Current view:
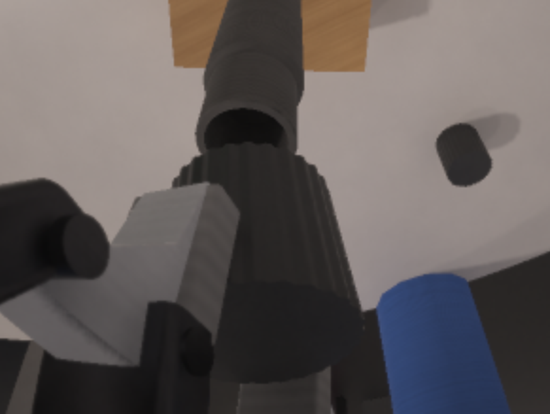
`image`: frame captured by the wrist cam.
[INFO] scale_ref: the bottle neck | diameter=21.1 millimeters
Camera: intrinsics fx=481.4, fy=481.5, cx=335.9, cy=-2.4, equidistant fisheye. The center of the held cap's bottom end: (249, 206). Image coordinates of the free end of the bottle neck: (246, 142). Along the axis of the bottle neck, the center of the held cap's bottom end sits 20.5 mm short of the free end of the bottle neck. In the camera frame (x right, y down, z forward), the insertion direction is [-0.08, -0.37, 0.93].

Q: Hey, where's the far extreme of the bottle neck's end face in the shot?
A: (242, 178)
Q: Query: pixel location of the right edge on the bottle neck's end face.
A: (295, 148)
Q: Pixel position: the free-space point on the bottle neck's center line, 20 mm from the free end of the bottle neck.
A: (237, 214)
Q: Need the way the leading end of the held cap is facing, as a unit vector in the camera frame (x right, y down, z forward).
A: [-0.18, -0.32, 0.93]
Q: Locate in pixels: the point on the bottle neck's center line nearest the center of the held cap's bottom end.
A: (237, 217)
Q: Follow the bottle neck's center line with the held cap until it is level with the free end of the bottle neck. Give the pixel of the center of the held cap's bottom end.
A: (256, 132)
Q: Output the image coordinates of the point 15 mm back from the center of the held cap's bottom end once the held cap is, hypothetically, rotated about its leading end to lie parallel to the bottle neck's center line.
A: (244, 279)
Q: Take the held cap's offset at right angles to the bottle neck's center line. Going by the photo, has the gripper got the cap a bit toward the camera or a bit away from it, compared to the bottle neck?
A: A bit toward the camera, 3.1 mm.
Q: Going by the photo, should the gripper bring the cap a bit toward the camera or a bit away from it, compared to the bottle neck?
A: A bit away from the camera, 3.1 mm.
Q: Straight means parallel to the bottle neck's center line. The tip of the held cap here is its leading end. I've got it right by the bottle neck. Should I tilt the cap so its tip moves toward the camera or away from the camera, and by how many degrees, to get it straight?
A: Tip toward the camera, 3°
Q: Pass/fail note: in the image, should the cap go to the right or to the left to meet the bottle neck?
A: To the left
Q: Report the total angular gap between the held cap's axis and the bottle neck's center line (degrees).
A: 6
